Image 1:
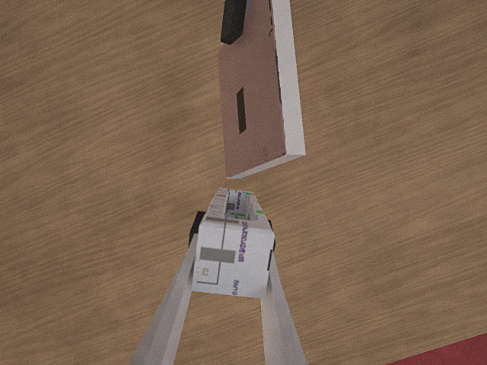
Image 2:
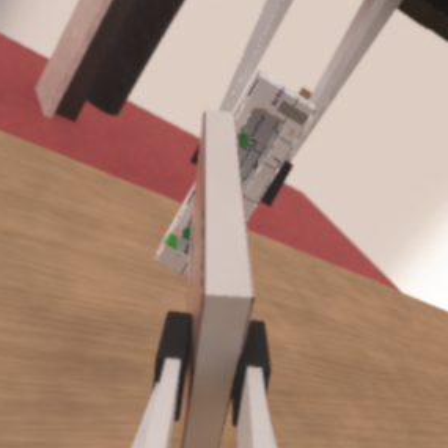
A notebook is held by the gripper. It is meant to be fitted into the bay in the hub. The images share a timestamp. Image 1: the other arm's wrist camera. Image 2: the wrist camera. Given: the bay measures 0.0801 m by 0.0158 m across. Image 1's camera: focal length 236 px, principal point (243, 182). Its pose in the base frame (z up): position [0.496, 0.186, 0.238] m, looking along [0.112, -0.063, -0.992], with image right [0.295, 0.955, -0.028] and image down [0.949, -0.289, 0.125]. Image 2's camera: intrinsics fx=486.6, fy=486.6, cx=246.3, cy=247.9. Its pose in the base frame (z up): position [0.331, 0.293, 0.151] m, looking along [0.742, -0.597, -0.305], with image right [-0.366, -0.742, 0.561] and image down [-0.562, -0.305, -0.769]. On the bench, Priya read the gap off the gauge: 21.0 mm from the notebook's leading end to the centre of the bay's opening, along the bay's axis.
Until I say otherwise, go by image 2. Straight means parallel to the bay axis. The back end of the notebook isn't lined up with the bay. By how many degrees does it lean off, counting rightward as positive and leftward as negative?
+6°
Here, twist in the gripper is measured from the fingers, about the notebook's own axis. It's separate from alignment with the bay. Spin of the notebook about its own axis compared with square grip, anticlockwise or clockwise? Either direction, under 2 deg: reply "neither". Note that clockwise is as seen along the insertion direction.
neither
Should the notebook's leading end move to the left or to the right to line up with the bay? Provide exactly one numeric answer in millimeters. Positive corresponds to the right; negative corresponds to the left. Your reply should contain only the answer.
7.6
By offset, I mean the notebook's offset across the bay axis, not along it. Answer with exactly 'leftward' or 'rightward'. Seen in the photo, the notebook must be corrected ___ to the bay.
rightward
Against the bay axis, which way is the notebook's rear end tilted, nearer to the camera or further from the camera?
Further
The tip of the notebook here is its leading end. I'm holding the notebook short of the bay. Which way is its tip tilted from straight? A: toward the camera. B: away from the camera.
A
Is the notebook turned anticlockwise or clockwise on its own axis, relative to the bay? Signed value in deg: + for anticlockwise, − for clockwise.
22
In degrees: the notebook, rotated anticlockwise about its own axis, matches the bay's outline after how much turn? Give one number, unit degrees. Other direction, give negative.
-22
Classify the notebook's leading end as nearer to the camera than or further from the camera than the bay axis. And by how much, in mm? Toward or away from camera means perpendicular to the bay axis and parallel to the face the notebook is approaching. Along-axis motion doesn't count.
Nearer, 2.6 mm
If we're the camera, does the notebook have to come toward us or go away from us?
away from us
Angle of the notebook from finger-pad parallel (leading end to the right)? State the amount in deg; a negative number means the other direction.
-5
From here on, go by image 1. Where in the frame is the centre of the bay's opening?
(239, 201)
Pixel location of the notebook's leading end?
(257, 169)
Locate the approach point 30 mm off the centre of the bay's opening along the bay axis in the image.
(246, 152)
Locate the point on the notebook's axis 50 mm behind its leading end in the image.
(250, 91)
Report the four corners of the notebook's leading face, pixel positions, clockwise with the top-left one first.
(226, 178), (286, 154), (305, 155), (239, 178)
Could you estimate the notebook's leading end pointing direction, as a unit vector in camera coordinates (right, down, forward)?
[0.07, 0.99, -0.11]
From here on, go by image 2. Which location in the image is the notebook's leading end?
(209, 194)
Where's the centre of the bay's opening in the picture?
(227, 189)
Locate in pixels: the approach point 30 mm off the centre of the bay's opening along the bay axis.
(224, 209)
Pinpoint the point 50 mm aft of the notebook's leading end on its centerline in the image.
(210, 273)
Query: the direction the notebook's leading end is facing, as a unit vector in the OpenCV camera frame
[-0.06, -0.65, 0.76]
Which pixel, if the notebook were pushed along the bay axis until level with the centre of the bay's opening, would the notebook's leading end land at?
(212, 181)
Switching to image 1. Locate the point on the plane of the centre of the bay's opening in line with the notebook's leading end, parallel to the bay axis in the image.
(252, 203)
